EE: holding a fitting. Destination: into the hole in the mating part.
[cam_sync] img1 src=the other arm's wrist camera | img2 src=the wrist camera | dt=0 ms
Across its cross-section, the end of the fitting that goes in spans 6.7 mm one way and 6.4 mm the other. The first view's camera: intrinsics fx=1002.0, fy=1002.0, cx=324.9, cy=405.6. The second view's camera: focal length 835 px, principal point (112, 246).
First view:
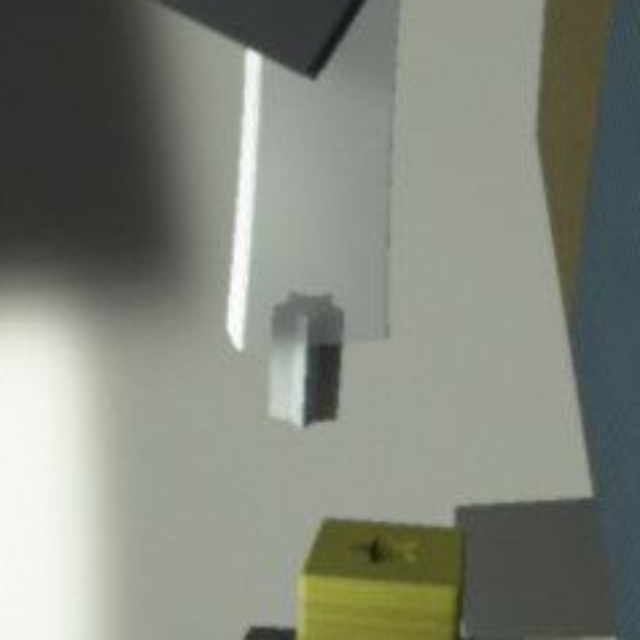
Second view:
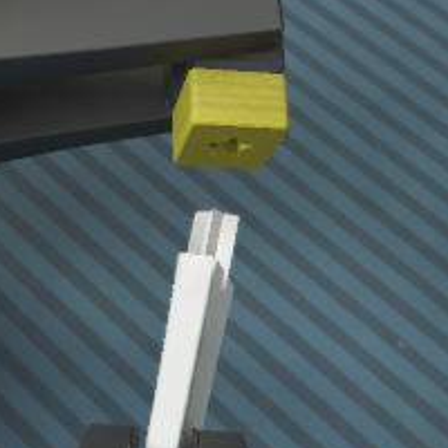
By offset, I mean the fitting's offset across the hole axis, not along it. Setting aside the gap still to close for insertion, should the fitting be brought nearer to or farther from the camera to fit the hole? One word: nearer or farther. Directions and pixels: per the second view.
farther

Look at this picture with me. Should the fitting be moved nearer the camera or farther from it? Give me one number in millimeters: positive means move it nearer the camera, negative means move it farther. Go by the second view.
-9 mm

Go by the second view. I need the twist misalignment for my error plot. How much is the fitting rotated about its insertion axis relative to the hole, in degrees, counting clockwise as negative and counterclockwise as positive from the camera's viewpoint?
25.0°

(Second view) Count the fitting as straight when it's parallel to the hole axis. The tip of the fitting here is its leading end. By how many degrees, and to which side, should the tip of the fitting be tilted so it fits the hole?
12.5° to the left

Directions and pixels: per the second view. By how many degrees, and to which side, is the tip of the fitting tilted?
12.5° to the right
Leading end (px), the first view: (303, 413)
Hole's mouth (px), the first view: (386, 549)
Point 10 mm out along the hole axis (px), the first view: (390, 461)
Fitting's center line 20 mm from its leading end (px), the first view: (313, 219)
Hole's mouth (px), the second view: (228, 147)
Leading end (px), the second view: (218, 216)
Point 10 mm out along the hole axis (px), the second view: (231, 203)
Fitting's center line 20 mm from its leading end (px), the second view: (193, 343)
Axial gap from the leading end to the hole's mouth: 16 mm
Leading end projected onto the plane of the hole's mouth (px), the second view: (215, 123)
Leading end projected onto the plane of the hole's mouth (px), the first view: (301, 560)

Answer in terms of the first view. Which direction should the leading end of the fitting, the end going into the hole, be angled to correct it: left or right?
right
